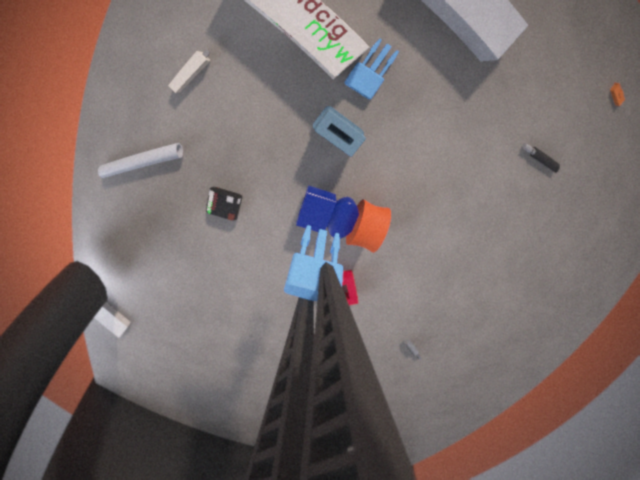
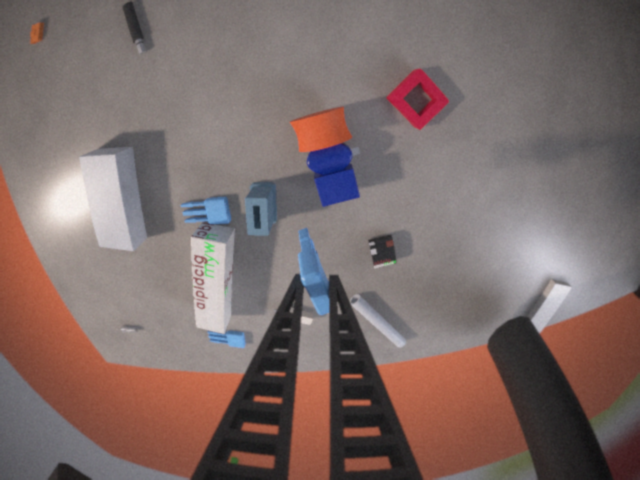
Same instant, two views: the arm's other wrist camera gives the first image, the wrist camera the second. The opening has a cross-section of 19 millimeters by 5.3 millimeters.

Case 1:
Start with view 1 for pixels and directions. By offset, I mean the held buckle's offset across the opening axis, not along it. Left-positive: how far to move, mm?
-11.3 mm
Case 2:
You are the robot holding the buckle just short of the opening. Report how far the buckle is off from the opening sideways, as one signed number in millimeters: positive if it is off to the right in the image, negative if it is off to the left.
-11.3 mm
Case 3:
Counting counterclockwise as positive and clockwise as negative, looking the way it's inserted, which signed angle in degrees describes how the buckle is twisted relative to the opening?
21°
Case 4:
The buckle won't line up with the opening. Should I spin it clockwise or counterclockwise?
Spin it 21° clockwise.
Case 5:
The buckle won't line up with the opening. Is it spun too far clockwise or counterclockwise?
It's spun 21° too far counterclockwise.
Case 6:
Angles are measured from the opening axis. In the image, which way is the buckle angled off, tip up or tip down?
Tip up
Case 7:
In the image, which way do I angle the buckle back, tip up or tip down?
Tip down
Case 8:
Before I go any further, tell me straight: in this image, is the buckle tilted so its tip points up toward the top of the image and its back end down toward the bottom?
Yes
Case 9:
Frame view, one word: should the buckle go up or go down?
up
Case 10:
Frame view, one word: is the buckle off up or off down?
down
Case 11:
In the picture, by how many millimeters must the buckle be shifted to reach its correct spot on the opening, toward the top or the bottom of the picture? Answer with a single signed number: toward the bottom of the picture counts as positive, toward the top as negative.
-41.0 mm
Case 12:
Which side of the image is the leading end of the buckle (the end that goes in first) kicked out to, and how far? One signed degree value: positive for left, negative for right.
-5°
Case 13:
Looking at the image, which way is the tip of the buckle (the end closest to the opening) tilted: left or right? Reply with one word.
right
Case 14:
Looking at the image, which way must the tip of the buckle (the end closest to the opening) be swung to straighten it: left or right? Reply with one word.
left
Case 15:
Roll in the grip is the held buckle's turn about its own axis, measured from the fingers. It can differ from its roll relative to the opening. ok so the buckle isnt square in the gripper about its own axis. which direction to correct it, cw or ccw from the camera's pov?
cw
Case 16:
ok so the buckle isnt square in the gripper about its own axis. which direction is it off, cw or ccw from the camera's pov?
ccw
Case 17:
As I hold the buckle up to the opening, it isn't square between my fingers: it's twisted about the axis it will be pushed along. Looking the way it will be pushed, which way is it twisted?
Counterclockwise
